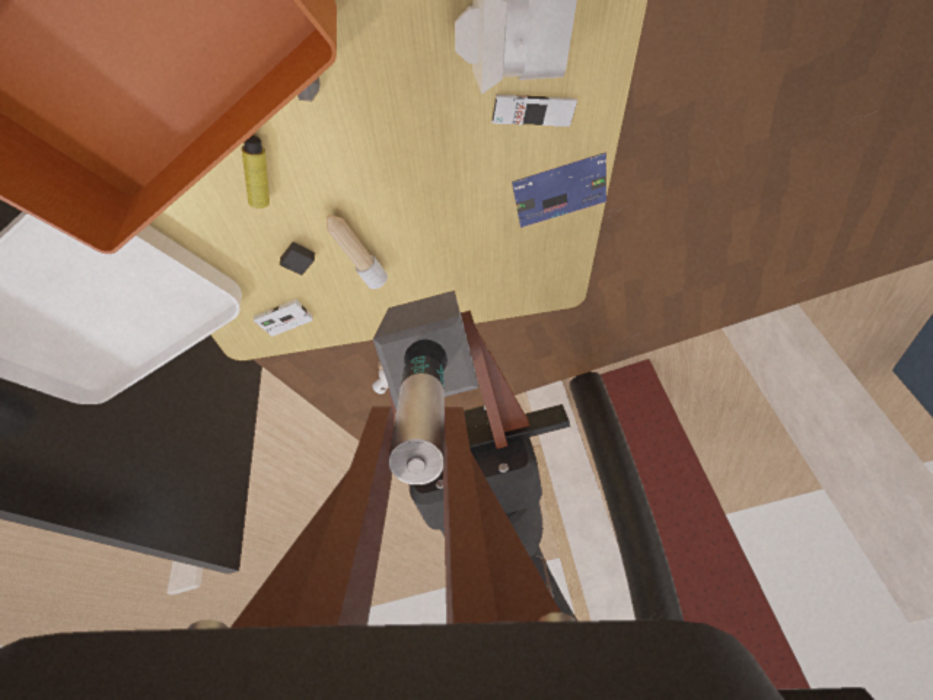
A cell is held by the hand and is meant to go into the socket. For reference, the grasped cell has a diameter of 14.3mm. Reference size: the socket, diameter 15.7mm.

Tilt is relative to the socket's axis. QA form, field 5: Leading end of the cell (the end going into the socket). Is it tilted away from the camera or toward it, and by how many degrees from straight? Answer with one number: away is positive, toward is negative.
-8°

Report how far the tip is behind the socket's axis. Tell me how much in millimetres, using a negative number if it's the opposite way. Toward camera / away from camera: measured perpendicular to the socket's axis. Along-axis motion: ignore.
2.9

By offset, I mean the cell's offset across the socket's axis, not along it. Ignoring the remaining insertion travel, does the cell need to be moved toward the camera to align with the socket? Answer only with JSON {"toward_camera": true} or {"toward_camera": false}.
{"toward_camera": true}

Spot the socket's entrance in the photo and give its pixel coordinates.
(425, 360)

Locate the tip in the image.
(423, 373)

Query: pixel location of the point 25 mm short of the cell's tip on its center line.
(420, 411)

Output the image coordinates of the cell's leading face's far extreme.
(422, 391)

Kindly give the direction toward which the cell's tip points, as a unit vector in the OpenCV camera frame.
[-0.04, -0.41, 0.91]

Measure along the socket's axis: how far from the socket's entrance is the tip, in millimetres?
6.8 mm

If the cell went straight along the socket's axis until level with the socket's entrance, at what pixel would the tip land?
(424, 367)
